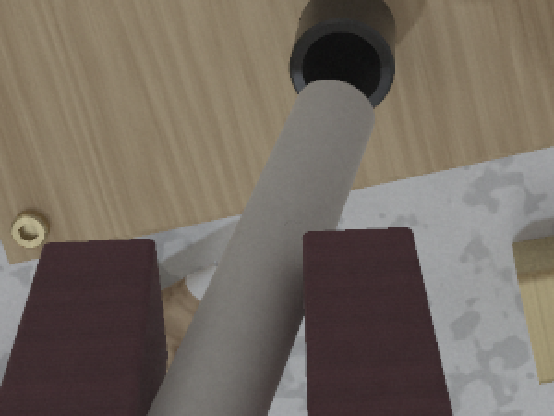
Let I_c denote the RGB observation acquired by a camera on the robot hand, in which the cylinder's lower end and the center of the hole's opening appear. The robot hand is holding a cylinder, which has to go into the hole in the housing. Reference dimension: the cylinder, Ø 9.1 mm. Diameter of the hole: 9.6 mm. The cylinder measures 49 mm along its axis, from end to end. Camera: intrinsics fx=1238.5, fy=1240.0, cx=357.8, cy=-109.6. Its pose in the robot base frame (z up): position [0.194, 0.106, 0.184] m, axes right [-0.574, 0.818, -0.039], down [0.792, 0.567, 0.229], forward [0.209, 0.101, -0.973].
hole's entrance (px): (341, 69)
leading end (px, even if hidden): (337, 106)
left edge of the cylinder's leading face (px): (309, 99)
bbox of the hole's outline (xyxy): [302, 32, 381, 107]
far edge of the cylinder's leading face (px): (335, 129)
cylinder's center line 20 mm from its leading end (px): (286, 228)
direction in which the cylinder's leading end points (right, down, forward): [0.24, -0.44, 0.87]
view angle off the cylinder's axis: 39 degrees
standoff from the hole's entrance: 11.0 mm
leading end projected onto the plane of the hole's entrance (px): (342, 69)
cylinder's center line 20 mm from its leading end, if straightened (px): (326, 190)
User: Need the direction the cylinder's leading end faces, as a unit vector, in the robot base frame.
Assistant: [-0.30, 0.03, -0.95]
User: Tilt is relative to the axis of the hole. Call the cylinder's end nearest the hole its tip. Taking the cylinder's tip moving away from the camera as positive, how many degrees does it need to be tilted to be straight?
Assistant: 15°
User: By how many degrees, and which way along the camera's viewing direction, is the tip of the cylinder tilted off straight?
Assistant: 15° toward the camera
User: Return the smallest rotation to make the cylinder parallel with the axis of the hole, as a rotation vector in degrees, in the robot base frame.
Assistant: [-2, -18, 0]
